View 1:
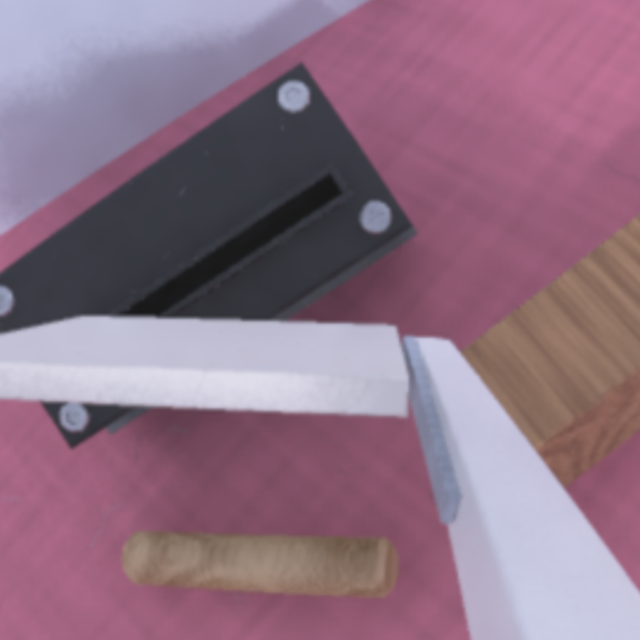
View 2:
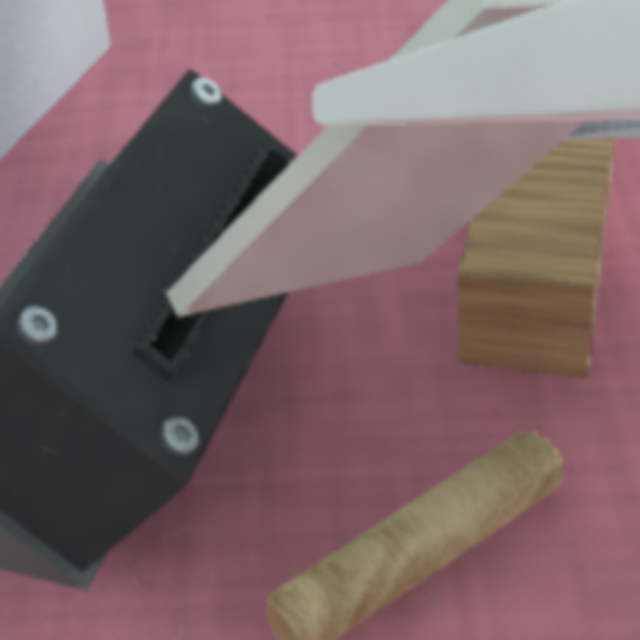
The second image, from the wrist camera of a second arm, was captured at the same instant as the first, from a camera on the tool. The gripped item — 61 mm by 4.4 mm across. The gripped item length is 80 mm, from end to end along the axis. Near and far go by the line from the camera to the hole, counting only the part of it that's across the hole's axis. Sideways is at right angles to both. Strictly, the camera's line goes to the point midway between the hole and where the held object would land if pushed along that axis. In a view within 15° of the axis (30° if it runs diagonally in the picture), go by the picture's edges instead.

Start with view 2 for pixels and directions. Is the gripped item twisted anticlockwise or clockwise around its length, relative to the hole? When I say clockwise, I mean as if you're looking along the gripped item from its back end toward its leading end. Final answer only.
Clockwise
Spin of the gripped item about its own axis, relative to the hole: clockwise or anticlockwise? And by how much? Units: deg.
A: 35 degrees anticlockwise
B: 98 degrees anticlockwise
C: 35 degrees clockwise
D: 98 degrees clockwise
C
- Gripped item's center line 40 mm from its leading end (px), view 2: [439, 149]
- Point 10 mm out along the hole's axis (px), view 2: [256, 215]
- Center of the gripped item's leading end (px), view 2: [302, 277]
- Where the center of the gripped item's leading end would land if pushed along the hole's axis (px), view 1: [239, 329]
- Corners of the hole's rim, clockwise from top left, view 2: [272, 147], [290, 162], [172, 362], [150, 345]
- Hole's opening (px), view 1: [207, 268]
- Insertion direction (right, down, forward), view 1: [0.16, -0.12, 0.98]
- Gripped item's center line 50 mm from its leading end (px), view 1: [186, 358]
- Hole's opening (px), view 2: [226, 245]
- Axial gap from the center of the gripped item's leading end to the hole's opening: 6.8 mm
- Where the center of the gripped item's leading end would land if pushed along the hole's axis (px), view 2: [282, 296]
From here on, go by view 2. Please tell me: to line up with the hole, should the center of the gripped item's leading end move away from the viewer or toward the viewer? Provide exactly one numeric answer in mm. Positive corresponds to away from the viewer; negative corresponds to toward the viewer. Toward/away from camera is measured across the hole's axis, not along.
-1.3
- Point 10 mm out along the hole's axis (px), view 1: [200, 269]
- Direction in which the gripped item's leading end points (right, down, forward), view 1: [0.18, -0.12, 0.98]
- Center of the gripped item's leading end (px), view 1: [235, 331]
